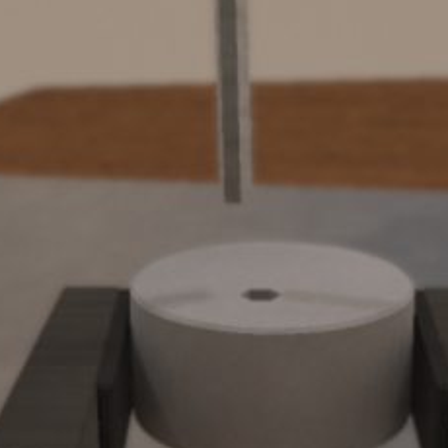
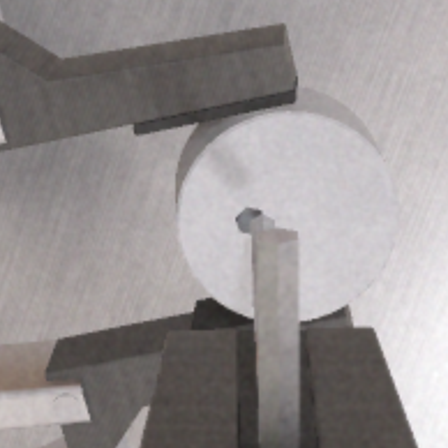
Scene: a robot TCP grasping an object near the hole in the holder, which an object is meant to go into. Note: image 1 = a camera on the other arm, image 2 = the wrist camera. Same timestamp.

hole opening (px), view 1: (260, 294)
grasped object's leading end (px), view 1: (236, 201)
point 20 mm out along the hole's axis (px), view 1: (260, 124)
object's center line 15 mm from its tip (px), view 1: (232, 72)
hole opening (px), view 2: (250, 221)
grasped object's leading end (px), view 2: (262, 226)
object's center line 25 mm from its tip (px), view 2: (266, 293)
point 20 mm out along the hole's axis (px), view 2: (258, 271)
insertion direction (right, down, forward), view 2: [-0.07, -0.31, 0.95]
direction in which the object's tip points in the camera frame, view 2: [-0.02, -0.30, 0.95]
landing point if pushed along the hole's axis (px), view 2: (257, 201)
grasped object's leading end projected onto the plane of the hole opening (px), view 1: (236, 289)
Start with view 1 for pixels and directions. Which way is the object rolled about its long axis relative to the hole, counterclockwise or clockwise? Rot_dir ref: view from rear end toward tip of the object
clockwise
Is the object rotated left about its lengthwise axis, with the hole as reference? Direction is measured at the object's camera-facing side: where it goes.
yes
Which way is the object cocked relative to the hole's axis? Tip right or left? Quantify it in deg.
1° right
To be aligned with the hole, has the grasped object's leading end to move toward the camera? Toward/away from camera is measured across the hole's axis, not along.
yes
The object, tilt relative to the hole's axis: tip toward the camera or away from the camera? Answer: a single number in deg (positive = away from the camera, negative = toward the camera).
+3
